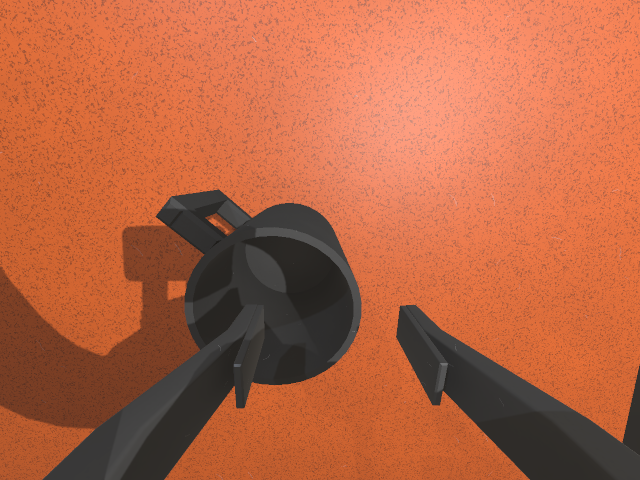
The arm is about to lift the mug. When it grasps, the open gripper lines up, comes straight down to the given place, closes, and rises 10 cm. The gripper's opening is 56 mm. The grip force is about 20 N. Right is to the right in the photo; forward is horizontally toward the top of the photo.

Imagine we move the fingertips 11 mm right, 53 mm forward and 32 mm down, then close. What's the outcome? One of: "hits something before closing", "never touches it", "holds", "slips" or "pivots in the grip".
never touches it

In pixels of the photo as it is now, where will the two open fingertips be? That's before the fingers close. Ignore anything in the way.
(292, 186) and (405, 189)

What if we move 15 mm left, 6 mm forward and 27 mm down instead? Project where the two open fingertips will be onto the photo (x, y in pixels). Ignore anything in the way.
(244, 280) and (352, 281)

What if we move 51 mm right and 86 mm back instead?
(375, 467) and (481, 464)

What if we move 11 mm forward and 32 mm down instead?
(274, 268) and (378, 270)
